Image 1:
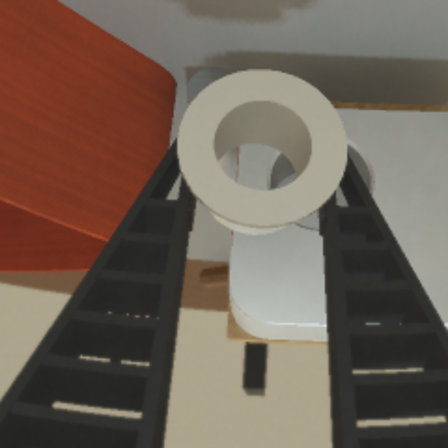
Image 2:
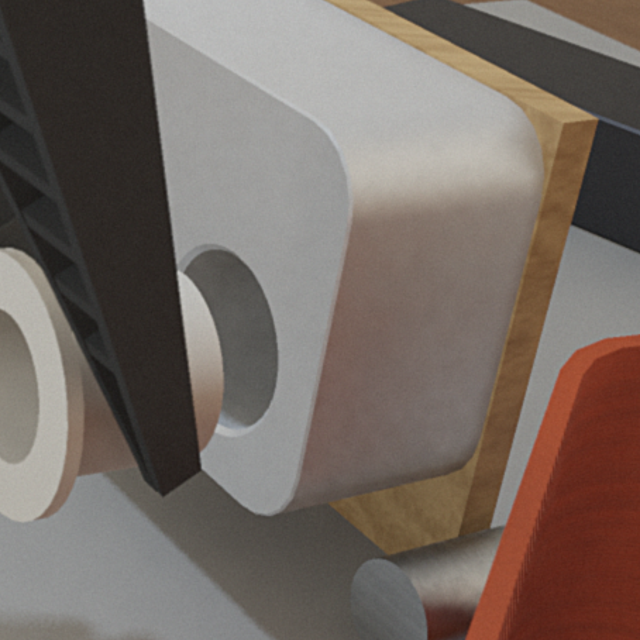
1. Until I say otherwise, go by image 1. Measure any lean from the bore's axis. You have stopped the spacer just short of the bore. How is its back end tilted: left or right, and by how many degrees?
Right, 3.3°
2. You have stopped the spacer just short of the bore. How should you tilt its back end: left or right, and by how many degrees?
Left, 3.3°
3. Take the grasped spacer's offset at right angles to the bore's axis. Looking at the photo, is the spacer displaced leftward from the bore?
Yes
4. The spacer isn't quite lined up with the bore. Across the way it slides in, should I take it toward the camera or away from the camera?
away
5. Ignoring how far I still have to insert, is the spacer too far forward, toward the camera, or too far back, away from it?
It's too far forward.
